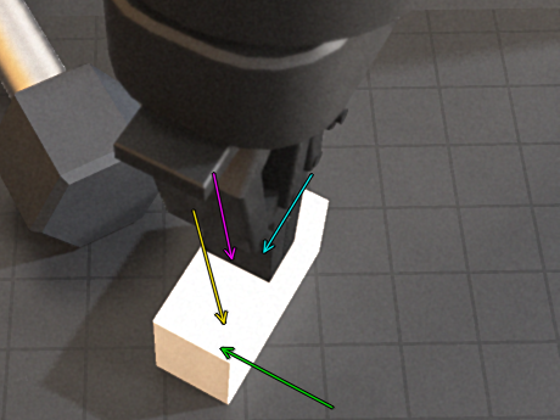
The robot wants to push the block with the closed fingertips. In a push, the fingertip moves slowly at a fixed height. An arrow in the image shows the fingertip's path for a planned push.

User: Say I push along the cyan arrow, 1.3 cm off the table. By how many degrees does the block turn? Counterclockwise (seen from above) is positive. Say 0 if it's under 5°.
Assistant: 0
